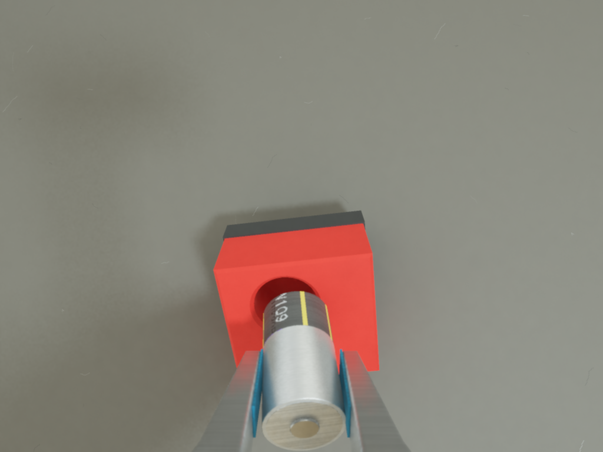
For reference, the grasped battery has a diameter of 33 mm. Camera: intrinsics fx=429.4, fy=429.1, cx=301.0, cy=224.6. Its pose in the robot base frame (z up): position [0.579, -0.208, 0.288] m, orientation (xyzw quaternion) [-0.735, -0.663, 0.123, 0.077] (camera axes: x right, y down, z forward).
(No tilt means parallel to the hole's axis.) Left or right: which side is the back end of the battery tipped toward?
Right
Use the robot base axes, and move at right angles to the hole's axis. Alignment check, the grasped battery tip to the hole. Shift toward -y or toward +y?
-y
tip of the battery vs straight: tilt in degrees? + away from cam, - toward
-7°
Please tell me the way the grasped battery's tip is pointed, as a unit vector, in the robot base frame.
[-0.74, -0.05, -0.67]
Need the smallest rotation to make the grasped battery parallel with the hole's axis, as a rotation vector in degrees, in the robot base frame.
[2, -7, -2]
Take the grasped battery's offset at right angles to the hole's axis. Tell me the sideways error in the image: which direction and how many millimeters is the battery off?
Right, 5.3 mm
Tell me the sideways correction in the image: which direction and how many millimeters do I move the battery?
Left, 5.3 mm
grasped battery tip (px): (295, 315)
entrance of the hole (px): (285, 306)
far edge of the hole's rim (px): (285, 332)
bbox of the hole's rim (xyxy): [253, 279, 318, 332]
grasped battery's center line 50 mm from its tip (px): (302, 401)
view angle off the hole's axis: 35 deg
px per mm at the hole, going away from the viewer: 1.6
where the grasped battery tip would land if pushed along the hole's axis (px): (296, 307)
